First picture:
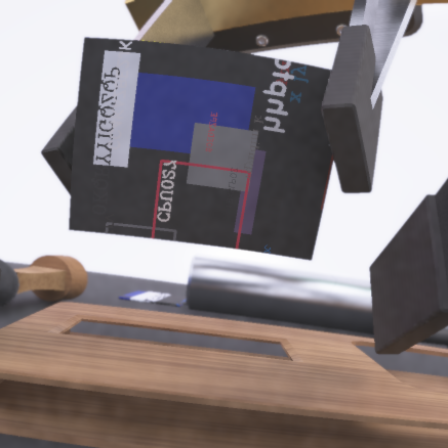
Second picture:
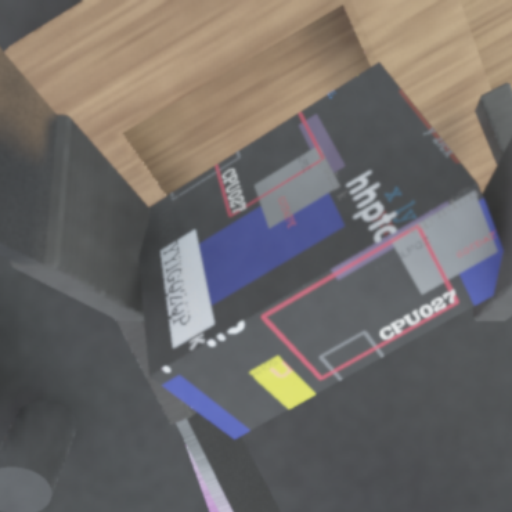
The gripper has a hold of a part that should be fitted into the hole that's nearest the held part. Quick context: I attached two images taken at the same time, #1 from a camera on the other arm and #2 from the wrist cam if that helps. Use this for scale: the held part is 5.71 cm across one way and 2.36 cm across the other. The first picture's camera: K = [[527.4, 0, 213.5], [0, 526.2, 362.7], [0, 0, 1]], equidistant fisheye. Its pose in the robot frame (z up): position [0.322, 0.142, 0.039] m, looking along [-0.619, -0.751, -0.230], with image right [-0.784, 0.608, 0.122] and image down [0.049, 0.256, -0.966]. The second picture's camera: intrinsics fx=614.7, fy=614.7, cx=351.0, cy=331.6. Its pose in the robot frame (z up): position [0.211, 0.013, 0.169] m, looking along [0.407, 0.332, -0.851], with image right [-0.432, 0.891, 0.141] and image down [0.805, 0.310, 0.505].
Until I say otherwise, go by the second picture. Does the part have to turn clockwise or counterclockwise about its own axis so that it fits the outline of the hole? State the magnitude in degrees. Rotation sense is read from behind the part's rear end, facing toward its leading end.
Clockwise, 2°

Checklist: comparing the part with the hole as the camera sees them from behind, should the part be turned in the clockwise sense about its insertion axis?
Yes

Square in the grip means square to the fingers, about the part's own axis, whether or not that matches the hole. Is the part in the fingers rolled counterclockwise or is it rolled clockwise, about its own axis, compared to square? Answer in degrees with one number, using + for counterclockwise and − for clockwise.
26

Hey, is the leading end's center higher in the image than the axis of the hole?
No

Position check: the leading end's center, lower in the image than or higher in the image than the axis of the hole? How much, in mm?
Lower, 6.5 mm

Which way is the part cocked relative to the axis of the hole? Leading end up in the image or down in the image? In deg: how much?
Up, 14°

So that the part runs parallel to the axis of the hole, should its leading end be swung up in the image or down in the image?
Down
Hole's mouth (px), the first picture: (178, 335)
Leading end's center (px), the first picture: (192, 229)
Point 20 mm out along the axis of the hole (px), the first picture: (186, 262)
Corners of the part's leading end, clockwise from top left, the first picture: (89, 206), (296, 232), (311, 261), (68, 230)
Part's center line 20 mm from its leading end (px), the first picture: (203, 151)
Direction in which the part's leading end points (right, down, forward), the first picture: [-0.14, 0.85, 0.50]
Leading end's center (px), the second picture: (283, 183)
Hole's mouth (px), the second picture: (259, 123)
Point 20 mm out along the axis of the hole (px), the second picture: (260, 143)
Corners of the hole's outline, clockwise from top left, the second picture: (121, 134), (343, 4), (391, 112), (186, 226)
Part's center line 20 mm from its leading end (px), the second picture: (305, 239)
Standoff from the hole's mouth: 28.6 mm
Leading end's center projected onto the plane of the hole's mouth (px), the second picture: (278, 149)
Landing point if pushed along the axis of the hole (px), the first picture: (179, 341)

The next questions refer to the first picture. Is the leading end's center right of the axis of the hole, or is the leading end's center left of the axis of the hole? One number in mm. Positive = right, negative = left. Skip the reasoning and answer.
0.5
